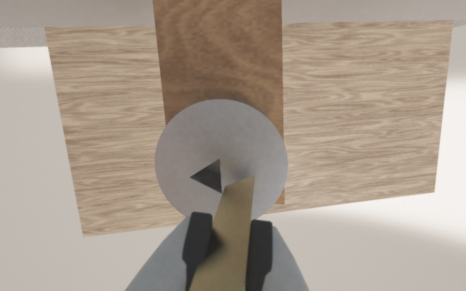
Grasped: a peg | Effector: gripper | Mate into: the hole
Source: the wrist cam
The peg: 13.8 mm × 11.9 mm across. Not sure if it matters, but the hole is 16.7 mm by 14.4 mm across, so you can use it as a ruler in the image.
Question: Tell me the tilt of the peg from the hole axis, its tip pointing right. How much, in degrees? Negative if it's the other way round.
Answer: 3
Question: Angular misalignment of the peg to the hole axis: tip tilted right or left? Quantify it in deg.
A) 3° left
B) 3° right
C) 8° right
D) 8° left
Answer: B
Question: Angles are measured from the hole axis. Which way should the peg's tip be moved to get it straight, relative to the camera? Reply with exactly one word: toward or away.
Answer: away
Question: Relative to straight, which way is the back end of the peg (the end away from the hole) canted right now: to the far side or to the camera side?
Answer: Far side
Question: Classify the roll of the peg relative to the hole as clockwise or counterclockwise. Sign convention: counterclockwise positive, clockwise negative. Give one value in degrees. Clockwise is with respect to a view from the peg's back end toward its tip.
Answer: -9
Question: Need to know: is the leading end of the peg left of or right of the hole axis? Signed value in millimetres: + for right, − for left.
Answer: 15.5
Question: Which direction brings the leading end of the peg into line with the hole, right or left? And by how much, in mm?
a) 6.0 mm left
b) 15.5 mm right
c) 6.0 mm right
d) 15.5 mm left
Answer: d
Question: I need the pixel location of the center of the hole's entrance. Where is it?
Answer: x=210, y=176
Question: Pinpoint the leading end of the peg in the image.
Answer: x=243, y=188
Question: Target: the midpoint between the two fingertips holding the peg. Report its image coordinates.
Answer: x=231, y=223
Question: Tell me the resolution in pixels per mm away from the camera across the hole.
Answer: 2.1
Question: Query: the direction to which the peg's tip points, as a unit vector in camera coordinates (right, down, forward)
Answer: [0.13, -0.27, 0.96]
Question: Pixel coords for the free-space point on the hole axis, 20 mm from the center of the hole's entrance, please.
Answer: x=202, y=195
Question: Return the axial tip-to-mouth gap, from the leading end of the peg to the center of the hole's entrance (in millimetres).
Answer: 6.6 mm
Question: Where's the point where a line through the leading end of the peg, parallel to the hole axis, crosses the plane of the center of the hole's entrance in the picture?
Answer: x=243, y=182
